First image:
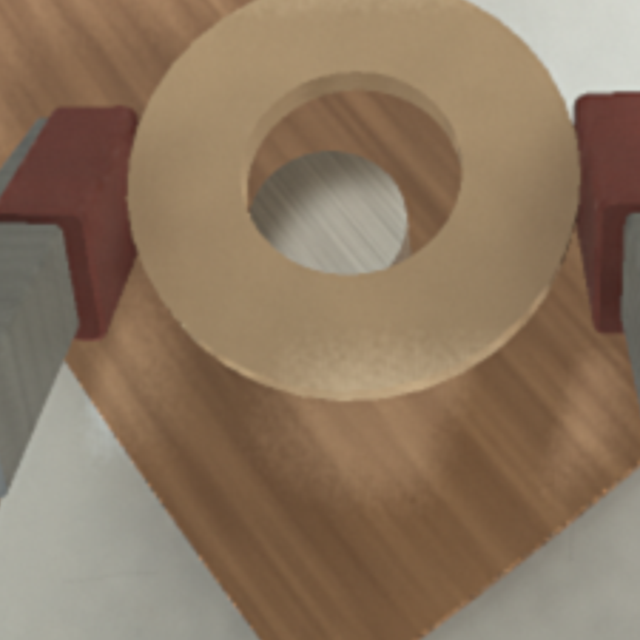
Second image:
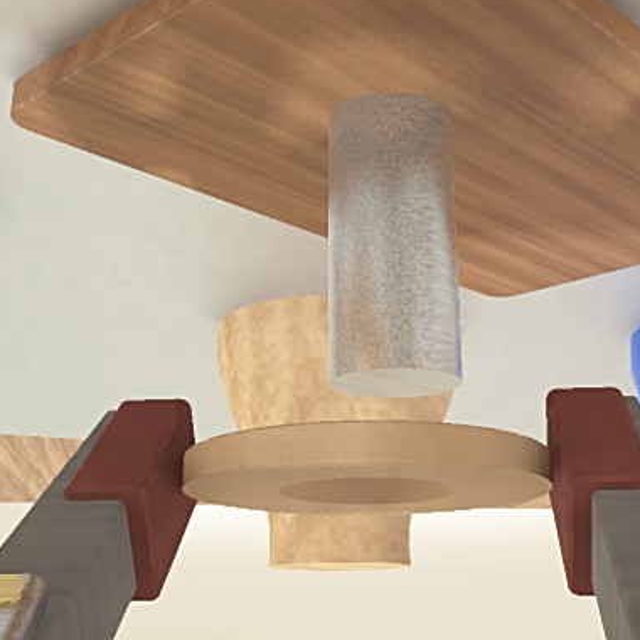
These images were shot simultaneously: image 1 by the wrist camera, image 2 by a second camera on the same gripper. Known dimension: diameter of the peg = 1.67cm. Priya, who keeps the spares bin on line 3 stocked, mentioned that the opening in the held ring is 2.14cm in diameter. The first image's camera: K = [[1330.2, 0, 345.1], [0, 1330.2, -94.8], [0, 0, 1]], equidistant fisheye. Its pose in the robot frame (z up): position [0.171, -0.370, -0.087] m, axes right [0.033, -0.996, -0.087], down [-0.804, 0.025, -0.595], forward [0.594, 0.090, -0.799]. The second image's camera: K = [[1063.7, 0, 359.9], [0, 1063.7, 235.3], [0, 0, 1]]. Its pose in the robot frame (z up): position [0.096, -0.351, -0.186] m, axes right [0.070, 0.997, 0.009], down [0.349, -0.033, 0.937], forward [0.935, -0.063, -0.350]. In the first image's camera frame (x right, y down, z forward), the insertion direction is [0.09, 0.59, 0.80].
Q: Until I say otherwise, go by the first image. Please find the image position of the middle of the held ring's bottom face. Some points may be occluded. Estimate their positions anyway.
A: (354, 185)
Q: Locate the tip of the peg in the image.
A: (326, 221)
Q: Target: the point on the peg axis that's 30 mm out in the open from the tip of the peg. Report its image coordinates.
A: (292, 84)
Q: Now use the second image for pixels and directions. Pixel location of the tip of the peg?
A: (395, 383)
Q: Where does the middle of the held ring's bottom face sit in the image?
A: (367, 457)
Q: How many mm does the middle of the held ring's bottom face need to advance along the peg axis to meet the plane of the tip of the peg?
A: 9 mm
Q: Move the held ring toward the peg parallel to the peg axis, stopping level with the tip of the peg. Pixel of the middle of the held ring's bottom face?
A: (366, 384)
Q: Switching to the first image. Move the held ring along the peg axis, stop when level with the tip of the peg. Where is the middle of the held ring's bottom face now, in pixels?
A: (361, 221)
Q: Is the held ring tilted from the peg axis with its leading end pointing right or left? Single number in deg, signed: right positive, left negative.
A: +0.3
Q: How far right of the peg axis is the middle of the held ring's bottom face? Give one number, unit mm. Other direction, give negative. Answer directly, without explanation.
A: +4
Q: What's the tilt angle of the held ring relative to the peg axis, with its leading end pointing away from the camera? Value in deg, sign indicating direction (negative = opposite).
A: +1.4
